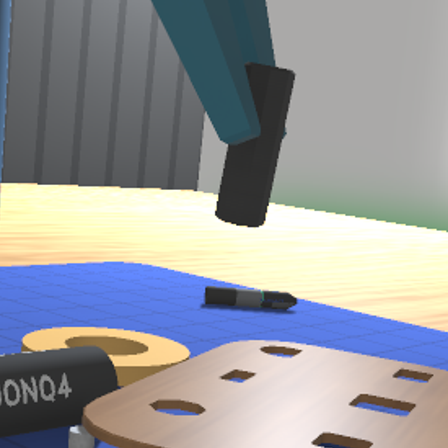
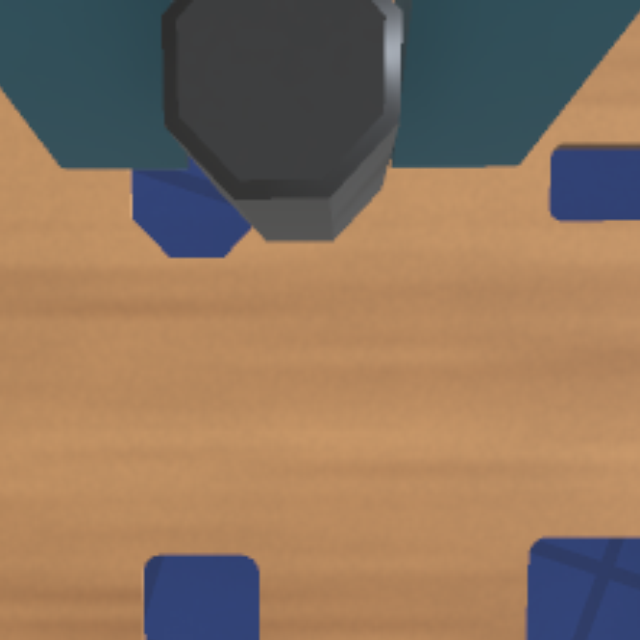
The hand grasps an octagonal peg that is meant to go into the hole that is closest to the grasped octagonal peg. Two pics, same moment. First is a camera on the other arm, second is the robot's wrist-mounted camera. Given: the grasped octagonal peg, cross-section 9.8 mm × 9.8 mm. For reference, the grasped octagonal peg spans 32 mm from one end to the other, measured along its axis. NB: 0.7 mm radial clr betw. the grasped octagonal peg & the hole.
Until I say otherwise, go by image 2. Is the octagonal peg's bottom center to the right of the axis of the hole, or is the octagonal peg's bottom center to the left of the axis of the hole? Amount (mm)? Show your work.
Bottom at (300, 154), hole at (196, 185)
Gap along the axis ≈ 39.2 mm
Pushed straight in, it lands at (298, 261)
Its miss has a component of 101.9 px to the right
Scale that way ≈ 11.85 px/mm
Offset = 101.9 / 11.85 = 8.6 mm
Final answer: Right, 8.6 mm

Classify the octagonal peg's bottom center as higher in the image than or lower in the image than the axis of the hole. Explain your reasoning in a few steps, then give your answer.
Bottom at (300, 154), hole at (196, 185)
Gap along the axis ≈ 39.2 mm
Pushed straight in, it lands at (298, 261)
Its miss has a component of 76.0 px toward the bottom of the picture
Scale that way ≈ 12.68 px/mm
Offset = 76.0 / 12.68 = 6.0 mm
Final answer: Lower

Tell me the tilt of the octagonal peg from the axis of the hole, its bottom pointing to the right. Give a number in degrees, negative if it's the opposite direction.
2

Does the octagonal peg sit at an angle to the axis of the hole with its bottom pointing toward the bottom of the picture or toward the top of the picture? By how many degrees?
Up, 6°
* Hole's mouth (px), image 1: (177, 407)
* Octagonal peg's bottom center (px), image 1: (238, 222)
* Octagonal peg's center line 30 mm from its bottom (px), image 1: (268, 76)
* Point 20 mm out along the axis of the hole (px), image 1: (187, 313)
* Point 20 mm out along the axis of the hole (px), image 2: (179, 126)
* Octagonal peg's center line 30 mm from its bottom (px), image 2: (282, 74)
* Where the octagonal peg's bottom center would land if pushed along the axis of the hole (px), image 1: (219, 404)

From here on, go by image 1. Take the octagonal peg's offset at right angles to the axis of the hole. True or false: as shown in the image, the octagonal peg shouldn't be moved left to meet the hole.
False

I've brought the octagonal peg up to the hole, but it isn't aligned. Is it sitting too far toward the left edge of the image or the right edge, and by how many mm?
The right edge, 8.8 mm
